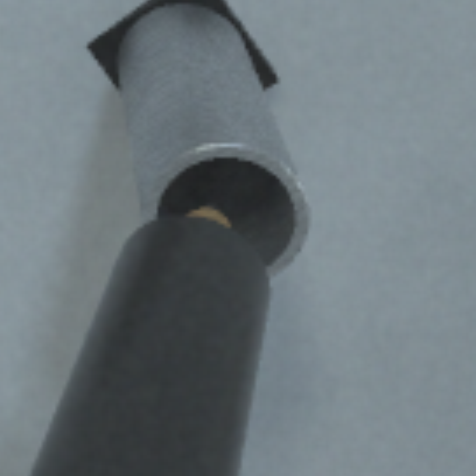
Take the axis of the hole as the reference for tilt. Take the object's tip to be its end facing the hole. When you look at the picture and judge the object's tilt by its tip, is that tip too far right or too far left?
The tip is too far right.
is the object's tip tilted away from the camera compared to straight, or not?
yes
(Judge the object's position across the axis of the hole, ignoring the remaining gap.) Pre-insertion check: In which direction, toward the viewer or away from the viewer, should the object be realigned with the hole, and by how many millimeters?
Away from the viewer, 7 mm
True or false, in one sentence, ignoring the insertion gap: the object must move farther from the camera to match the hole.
True, it must move farther from the camera.
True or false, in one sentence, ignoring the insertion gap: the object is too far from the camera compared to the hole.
False, it is not too far from the camera.
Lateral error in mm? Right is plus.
-1 mm
